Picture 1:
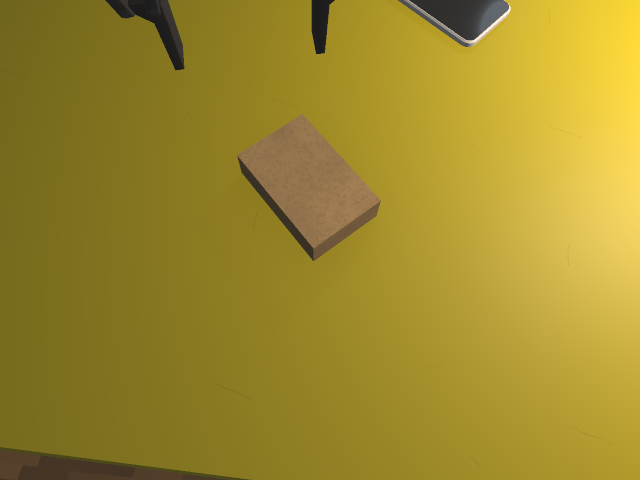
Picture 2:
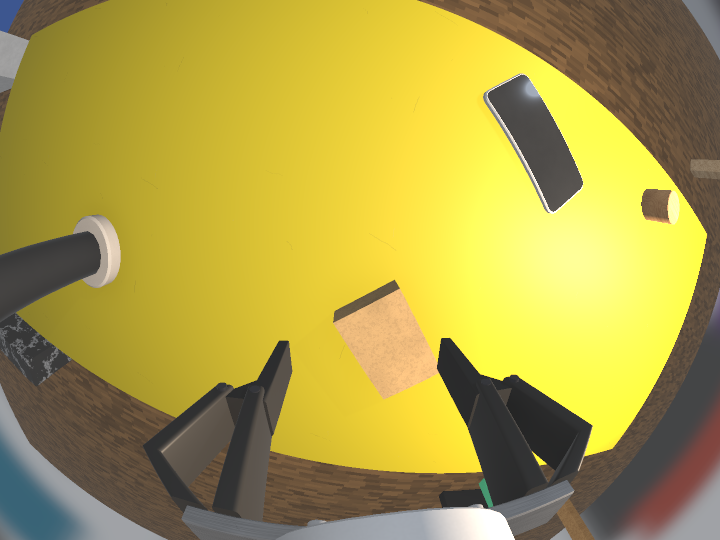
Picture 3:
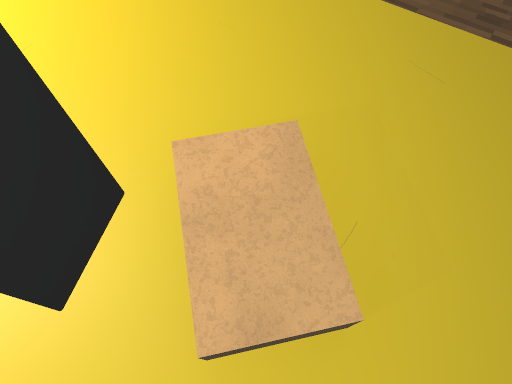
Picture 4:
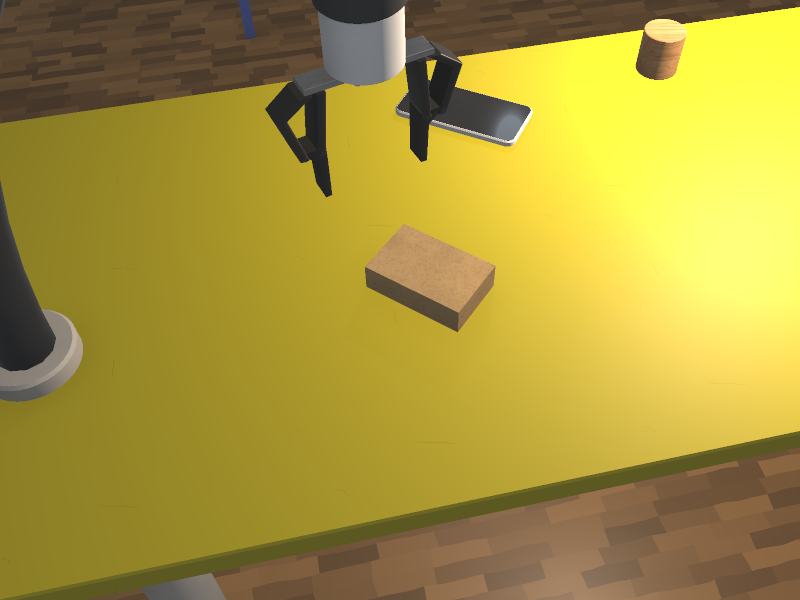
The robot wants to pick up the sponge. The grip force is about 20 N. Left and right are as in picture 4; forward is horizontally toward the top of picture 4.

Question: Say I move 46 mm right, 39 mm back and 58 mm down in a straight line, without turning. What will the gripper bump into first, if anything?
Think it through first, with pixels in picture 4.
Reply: Path of the gripper's tip: (372, 171) to (425, 248)
Height above the table: 121 mm to 63 mm
Nothing is in the way.
Answer: Nothing
